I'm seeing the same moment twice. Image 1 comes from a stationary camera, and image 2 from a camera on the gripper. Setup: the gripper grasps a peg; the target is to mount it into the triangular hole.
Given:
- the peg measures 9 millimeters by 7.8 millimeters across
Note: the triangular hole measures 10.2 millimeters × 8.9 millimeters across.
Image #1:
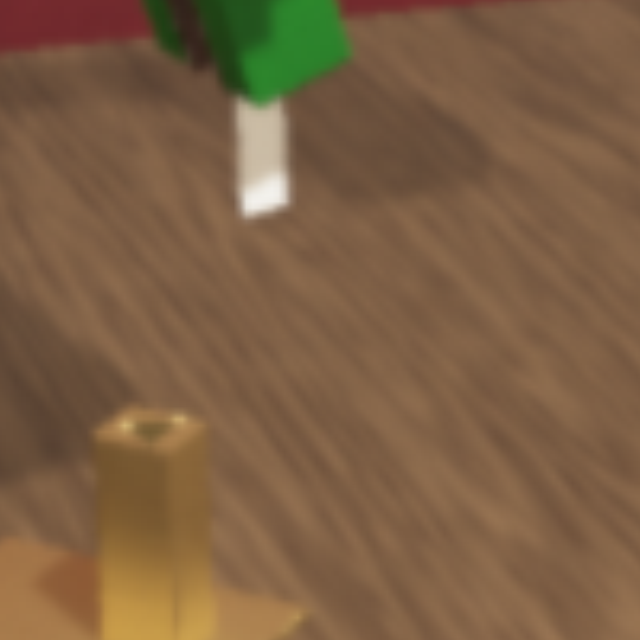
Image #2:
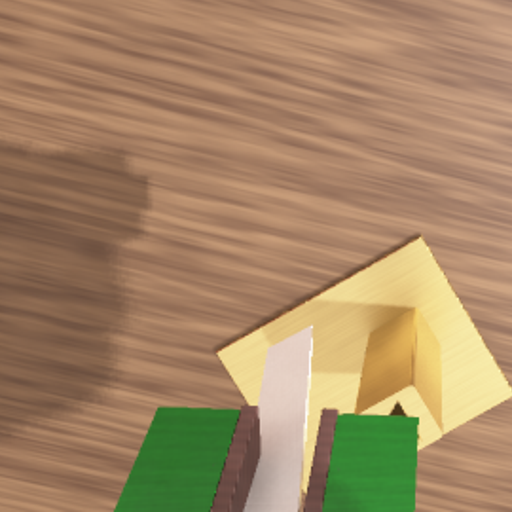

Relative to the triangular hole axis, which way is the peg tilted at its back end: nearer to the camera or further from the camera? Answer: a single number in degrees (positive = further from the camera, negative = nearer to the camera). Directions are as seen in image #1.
-8

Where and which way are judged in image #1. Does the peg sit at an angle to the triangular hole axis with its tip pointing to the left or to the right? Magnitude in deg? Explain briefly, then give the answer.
Tip at x=257, y=205
10 mm back along its center line: x=255, y=156
If it were straight, that would be at x=256, y=152
The difference has a component of 1.3 px to the left
At about 5.61 px/mm, that's 1.3 / 5.61 = 0.2 mm
Its back end leans asin(0.2 / 10) = 1° that way, so its tip points to the right
Answer: 1 degree right

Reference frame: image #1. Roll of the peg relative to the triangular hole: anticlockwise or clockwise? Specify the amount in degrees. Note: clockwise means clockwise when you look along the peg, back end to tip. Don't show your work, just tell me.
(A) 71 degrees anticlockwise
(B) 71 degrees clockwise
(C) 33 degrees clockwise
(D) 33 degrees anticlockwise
C

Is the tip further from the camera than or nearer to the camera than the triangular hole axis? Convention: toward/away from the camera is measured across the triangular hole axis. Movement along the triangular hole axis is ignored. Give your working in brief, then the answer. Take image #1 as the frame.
Image #1: tip at x=257, y=205, triangular hole at x=150, y=429
Image #2: tip at x=297, y=346, triangular hole at x=397, y=427
Let g be the gap along the axis, d the offset away from image #1's camera, and s the offset to the right in image #1
s ≈ 20.3 mm
In image #1 it looks 39.5 mm out along the axis: 0.91 g + 0.42 d - 0.01 s = 39.5
In image #2 it looks -19.5 mm across the axis (right is positive): -0.9 d + 0.43 s = -19.5
Solving: g = 29.2 mm, d = 31.4 mm
Answer: Further
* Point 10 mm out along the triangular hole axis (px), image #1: x=148, y=376
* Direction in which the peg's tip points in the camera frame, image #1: [-0.02, 0.78, 0.63]
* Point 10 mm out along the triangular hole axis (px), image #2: x=395, y=454
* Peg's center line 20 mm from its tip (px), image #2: x=289, y=416
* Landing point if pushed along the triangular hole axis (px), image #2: x=321, y=284
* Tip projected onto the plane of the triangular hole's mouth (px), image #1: x=260, y=355
